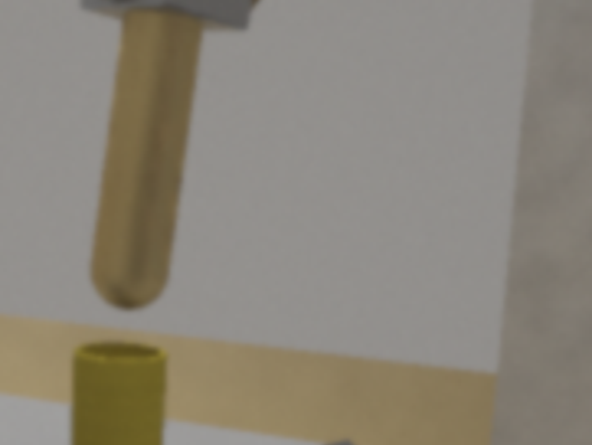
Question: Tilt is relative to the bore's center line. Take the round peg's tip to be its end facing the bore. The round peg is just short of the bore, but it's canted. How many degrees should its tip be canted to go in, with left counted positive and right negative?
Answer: -5°

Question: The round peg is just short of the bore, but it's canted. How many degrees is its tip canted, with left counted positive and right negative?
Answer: +5°

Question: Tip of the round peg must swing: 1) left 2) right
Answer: 2
